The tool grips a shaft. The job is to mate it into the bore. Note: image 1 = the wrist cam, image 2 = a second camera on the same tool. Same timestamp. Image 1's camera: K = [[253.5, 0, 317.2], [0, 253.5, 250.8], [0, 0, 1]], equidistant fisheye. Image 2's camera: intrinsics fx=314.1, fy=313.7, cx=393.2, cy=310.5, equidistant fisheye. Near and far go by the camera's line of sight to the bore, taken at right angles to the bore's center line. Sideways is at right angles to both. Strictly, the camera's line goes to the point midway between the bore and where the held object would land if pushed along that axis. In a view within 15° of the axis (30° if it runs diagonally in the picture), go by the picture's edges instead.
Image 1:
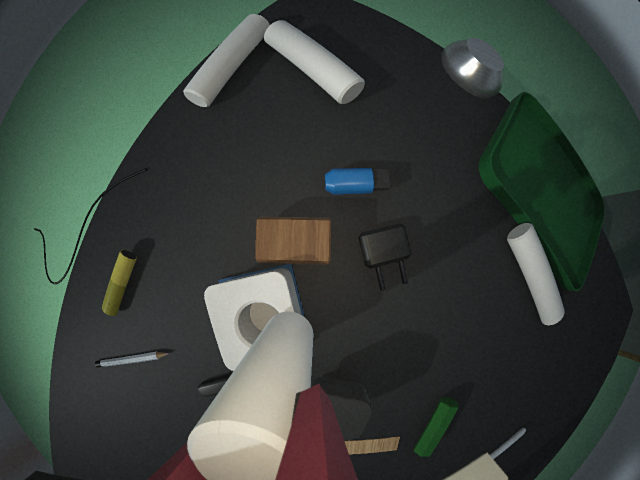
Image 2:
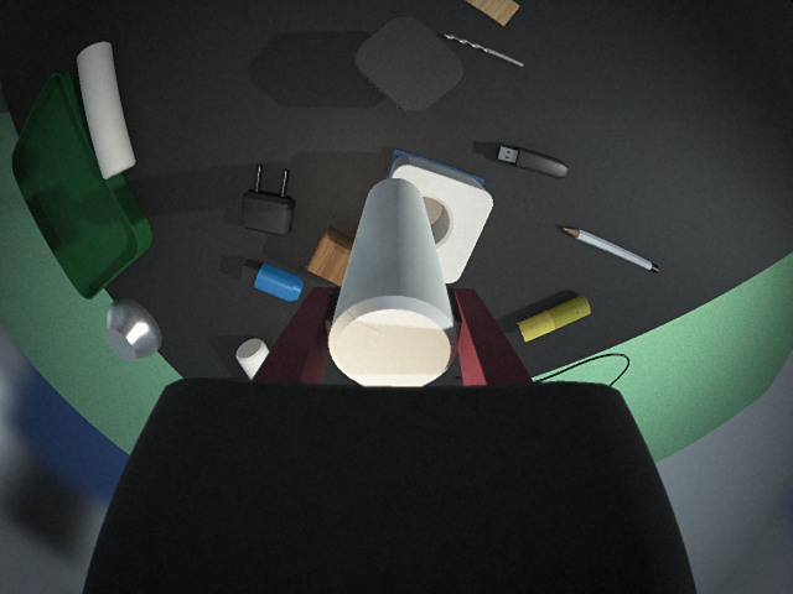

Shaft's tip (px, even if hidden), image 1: [289, 333]
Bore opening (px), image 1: [259, 326]
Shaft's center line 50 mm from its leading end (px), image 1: [277, 368]
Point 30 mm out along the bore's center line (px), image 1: [247, 341]
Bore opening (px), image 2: [422, 224]
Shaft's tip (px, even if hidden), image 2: [394, 204]
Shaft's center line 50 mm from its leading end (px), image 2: [394, 243]
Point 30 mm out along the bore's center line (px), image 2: [427, 247]
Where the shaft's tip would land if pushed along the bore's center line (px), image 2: [394, 202]
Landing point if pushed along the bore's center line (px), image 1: [289, 332]

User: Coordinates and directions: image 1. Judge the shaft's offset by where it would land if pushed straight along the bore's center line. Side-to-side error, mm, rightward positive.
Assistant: 18.7 mm

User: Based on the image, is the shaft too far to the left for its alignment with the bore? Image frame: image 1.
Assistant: No

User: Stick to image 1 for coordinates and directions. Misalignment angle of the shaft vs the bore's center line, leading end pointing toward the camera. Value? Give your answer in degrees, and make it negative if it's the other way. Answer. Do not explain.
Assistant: 0
